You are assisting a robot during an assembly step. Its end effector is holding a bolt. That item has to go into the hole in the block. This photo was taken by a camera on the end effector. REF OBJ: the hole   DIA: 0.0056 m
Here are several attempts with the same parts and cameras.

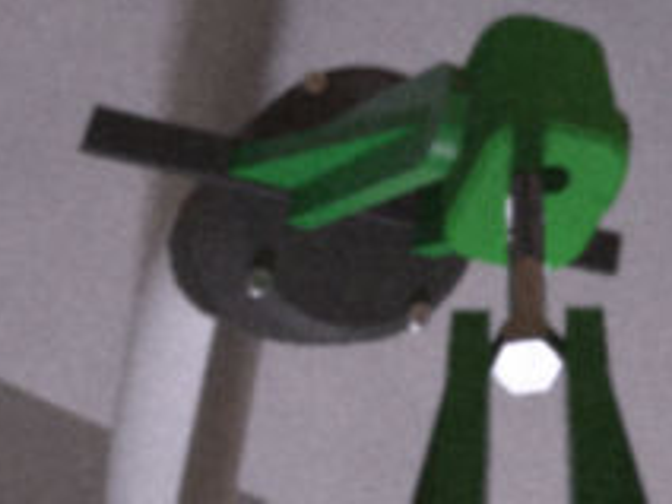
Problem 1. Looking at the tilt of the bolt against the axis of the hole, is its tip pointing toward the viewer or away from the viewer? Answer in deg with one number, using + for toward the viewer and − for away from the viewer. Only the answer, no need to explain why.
-7

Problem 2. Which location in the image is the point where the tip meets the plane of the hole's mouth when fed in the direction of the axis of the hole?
(525, 183)

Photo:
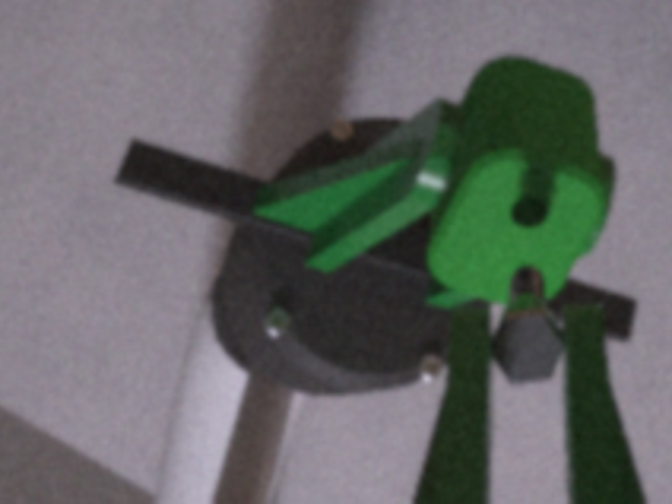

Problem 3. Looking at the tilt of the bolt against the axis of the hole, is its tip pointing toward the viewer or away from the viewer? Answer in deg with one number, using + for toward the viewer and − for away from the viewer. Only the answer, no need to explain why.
-32

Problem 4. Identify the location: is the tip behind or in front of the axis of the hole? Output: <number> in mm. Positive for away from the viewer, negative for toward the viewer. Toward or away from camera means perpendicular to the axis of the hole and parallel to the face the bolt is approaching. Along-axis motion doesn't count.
3.7

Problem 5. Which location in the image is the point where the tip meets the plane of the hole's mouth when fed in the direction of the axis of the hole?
(526, 233)

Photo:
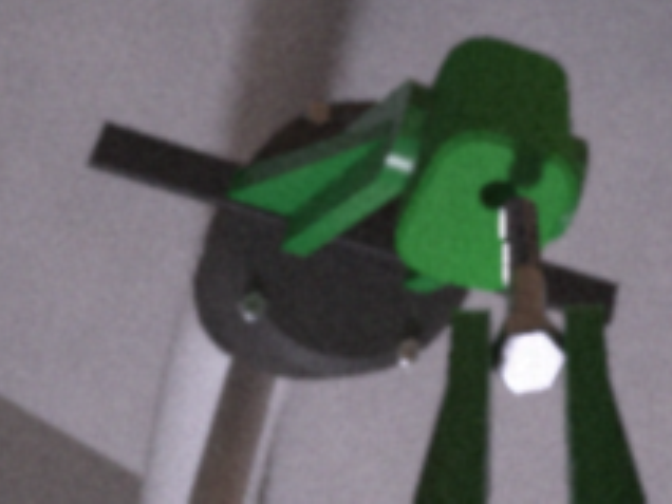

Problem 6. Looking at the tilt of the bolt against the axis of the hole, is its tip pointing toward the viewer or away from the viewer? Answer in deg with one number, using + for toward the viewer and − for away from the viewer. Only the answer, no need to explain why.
-11

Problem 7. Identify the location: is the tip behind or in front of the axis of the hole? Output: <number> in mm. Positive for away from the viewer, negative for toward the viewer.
-1.0

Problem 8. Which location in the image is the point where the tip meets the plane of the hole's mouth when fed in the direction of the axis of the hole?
(520, 189)

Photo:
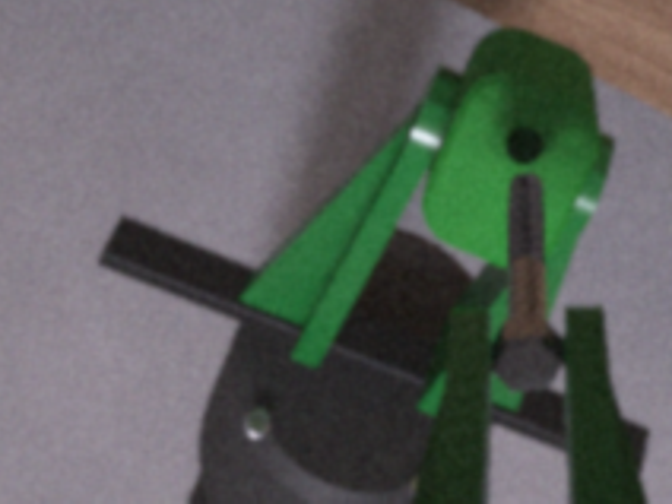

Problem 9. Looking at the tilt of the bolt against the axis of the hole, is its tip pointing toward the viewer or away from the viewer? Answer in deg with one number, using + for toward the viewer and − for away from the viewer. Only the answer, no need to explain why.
15

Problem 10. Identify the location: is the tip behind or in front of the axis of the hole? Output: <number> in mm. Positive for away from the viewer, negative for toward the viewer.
2.9

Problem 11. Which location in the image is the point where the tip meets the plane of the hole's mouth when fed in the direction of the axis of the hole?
(526, 165)

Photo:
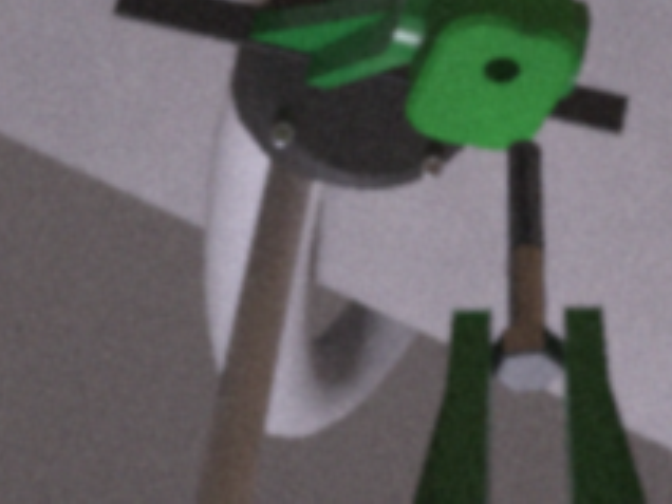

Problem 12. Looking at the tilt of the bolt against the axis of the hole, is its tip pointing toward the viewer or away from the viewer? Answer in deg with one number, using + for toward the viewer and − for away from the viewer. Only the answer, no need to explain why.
0

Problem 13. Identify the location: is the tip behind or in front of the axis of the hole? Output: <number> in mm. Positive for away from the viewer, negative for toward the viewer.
-1.3

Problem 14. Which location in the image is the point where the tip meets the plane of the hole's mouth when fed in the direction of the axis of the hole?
(522, 63)

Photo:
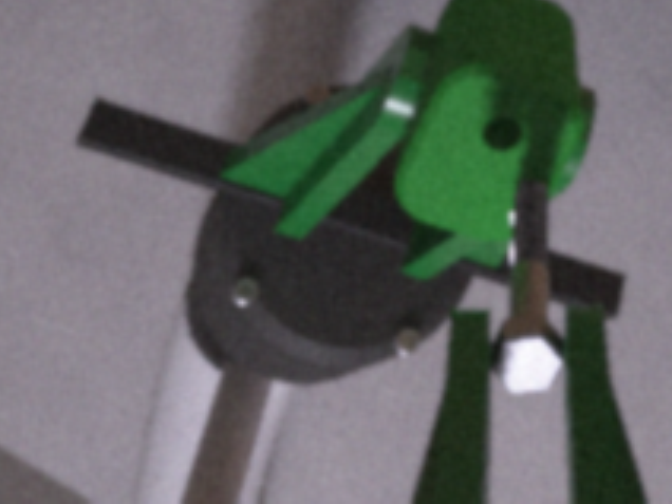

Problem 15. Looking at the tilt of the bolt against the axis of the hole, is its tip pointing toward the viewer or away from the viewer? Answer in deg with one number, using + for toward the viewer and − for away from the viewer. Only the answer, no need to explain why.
-3

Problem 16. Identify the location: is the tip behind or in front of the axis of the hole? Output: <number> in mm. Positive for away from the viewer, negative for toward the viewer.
9.4

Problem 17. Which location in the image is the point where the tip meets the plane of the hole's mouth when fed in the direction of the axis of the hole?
(531, 191)

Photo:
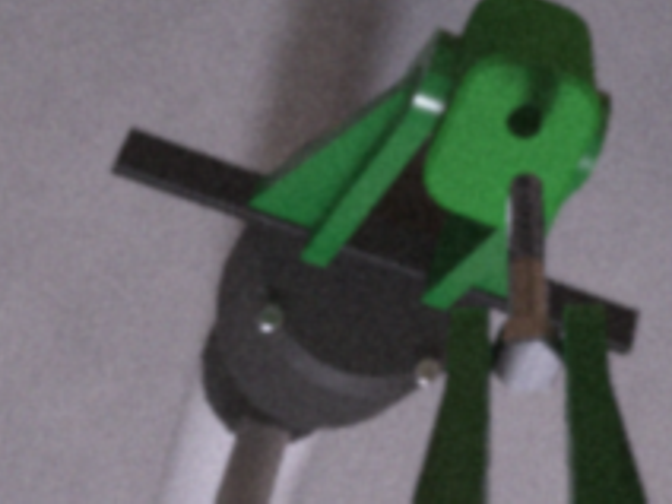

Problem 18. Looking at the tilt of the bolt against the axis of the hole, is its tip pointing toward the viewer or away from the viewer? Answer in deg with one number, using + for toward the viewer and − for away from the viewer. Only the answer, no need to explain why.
5

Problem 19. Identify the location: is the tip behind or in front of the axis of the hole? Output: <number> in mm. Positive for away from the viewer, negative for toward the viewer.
3.2

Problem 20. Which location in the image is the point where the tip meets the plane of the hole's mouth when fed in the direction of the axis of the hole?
(526, 141)

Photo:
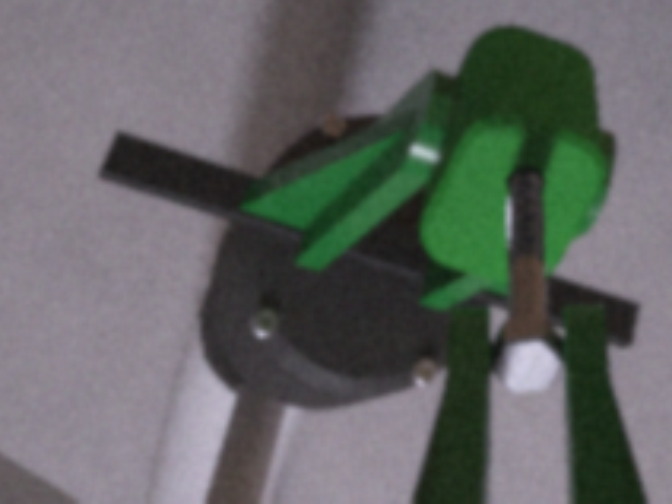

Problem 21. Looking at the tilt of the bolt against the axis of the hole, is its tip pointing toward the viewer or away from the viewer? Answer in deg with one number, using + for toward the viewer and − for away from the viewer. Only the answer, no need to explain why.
0

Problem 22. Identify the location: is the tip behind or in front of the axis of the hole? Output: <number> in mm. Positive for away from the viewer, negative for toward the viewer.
0.0

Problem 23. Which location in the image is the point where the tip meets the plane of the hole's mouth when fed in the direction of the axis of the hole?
(525, 181)
